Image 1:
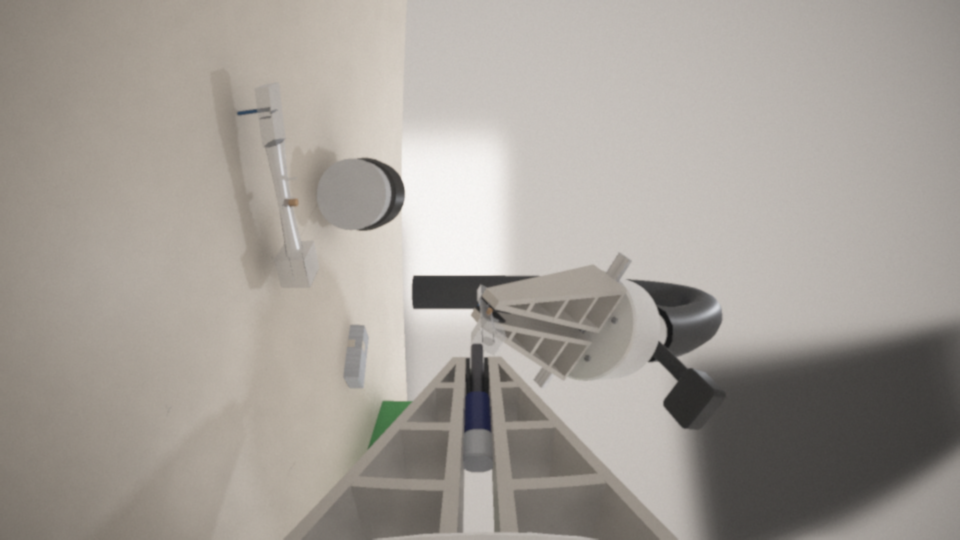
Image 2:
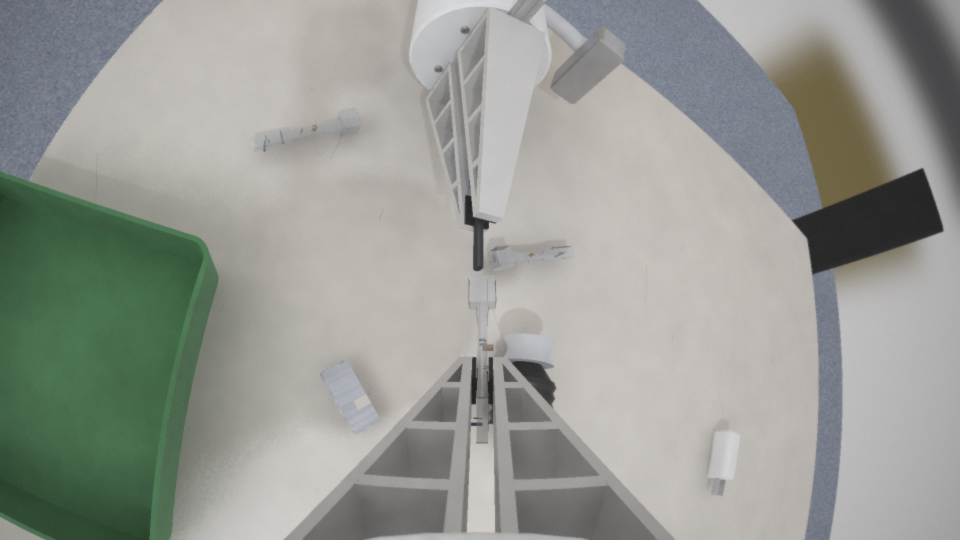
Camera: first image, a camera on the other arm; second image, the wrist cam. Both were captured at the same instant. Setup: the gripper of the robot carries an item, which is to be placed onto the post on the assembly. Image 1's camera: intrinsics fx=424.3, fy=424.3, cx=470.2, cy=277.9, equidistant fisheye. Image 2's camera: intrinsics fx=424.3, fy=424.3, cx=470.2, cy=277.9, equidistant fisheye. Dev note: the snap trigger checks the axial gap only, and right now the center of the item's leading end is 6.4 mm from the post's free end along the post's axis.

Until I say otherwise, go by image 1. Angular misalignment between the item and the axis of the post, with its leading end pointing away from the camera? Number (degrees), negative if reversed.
0
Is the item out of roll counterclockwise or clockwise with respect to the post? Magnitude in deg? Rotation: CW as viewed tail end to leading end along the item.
30° counterclockwise
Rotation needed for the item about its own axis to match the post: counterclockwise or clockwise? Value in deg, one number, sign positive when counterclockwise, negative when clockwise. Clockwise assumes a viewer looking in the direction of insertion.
-30
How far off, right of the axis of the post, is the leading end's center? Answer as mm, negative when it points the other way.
5.2
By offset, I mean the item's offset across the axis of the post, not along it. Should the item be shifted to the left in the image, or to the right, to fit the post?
It should be shifted to the left.
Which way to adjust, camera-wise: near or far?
Near.
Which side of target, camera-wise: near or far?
Far.
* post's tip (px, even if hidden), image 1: (476, 346)
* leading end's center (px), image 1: (488, 341)
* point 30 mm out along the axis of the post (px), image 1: (476, 318)
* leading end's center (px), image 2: (482, 279)
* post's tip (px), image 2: (478, 269)
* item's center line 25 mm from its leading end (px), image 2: (482, 340)
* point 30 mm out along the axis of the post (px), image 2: (477, 339)
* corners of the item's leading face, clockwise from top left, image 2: (468, 274), (496, 274), (495, 284), (469, 284)
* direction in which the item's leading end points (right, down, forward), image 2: [0.01, -0.94, 0.33]
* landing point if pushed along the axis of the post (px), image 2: (482, 265)
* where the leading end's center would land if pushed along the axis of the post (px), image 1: (488, 348)
